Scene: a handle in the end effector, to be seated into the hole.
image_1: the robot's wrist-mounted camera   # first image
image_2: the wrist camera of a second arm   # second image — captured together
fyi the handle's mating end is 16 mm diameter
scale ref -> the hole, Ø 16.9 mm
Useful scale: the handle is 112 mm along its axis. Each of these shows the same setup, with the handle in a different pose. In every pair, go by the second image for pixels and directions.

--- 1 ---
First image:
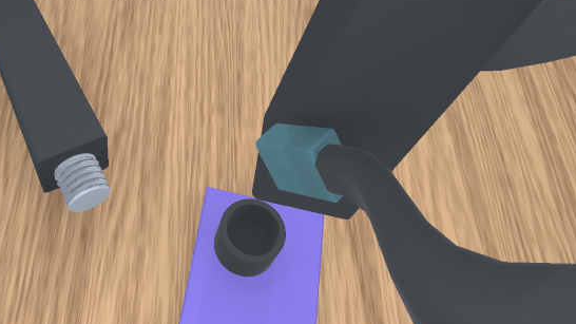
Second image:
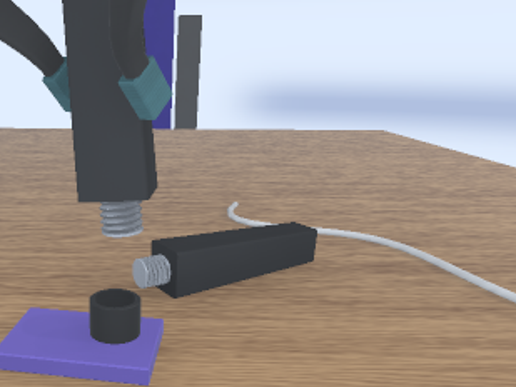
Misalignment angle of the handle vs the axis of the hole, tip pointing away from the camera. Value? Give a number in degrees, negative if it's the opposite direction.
-2
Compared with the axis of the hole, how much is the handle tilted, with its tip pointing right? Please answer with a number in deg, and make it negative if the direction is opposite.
5
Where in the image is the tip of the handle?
[122, 231]

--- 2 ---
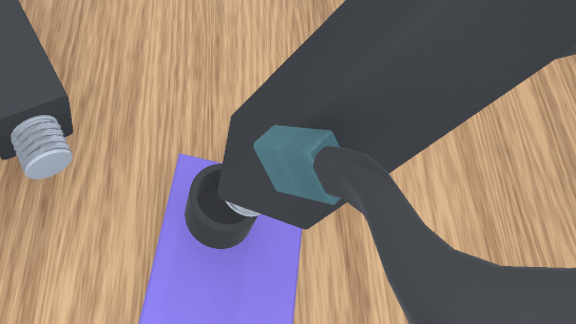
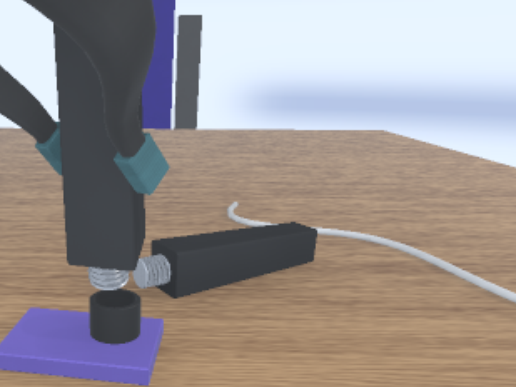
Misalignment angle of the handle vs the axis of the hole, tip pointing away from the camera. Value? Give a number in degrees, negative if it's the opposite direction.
15
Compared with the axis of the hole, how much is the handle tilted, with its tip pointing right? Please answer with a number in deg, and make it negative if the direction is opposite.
1
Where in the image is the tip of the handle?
[108, 278]

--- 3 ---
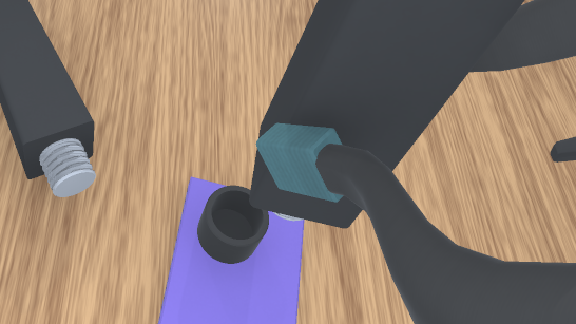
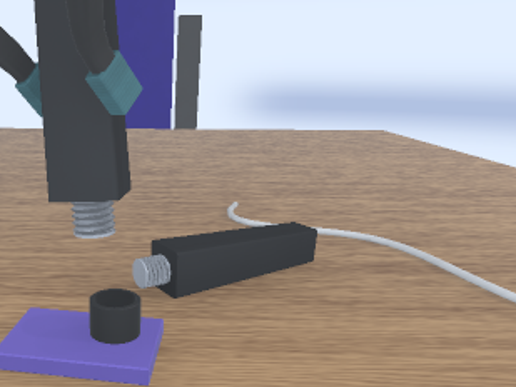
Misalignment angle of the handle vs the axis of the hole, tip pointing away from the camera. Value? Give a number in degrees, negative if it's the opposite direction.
-4
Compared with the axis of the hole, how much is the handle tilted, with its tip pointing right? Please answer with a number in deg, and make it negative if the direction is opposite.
3
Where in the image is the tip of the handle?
[94, 233]

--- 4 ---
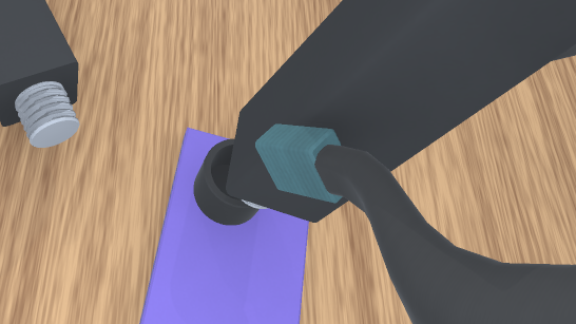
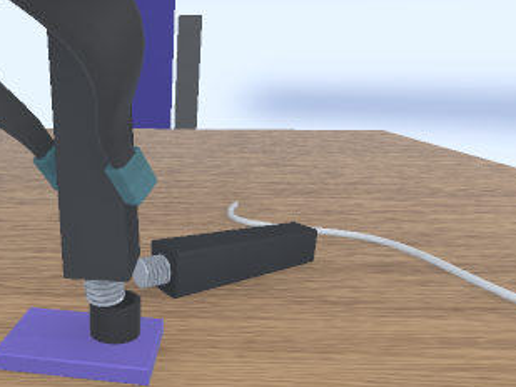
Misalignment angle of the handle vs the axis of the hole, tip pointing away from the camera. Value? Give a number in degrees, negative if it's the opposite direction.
6
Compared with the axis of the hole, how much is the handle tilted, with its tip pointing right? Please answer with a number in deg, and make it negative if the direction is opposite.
2
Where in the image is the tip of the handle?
[105, 296]
